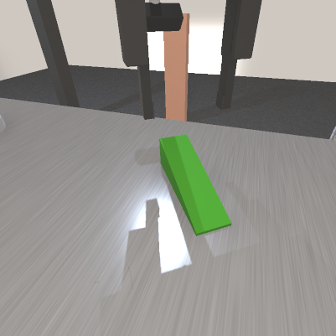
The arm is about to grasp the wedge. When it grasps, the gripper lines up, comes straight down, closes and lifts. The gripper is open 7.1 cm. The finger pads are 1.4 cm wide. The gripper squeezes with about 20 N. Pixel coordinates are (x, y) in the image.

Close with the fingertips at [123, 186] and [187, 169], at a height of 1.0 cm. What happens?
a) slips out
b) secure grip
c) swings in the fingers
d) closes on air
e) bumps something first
e
